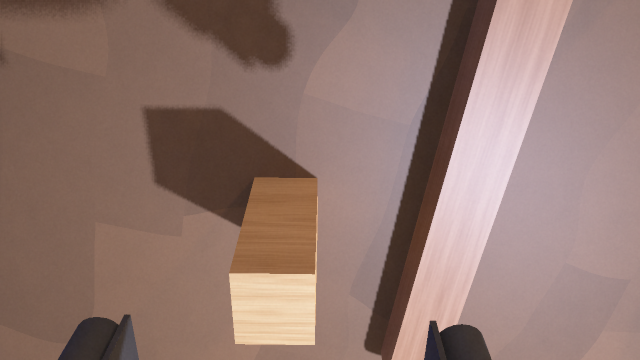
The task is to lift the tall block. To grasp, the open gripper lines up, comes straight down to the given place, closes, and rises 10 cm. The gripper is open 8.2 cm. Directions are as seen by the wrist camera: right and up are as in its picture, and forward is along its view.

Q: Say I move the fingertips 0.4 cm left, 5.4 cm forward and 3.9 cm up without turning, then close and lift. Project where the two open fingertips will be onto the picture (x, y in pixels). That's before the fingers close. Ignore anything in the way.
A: (175, 194) and (387, 198)

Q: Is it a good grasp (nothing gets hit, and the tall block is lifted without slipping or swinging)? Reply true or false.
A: false

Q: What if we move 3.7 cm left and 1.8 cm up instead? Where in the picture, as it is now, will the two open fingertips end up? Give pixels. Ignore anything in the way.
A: (3, 271) and (294, 277)

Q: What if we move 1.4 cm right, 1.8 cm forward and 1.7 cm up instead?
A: (199, 267) and (458, 272)
